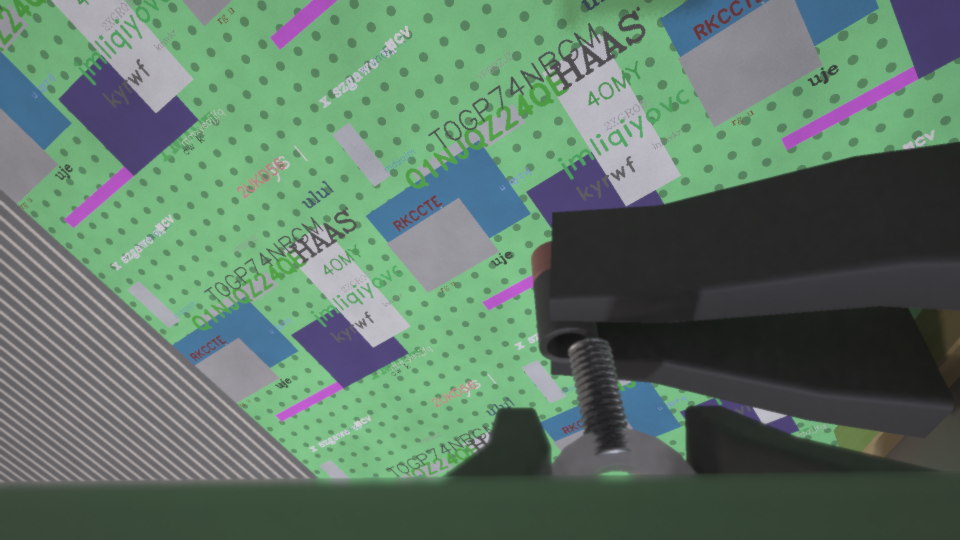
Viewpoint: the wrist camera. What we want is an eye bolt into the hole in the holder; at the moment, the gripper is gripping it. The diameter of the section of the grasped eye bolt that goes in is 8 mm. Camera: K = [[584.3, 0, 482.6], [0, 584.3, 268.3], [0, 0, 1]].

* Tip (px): [588, 347]
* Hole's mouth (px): [568, 346]
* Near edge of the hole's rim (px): [566, 333]
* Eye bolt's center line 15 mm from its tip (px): [604, 424]
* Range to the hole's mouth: 11.4 cm
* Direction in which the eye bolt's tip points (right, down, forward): [-0.08, -0.82, 0.56]
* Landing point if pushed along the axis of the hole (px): [587, 340]
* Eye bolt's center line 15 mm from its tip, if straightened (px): [600, 419]
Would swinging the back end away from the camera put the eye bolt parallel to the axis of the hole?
No
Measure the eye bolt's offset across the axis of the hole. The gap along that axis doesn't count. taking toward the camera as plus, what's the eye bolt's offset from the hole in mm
+1.0 mm
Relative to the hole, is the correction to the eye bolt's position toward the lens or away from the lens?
Away from the lens
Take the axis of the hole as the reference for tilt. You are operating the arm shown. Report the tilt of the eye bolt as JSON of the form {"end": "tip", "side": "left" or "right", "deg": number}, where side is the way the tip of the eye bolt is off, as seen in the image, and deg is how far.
{"end": "tip", "side": "left", "deg": 2}
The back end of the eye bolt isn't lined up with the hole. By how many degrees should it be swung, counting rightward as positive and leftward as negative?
-2°
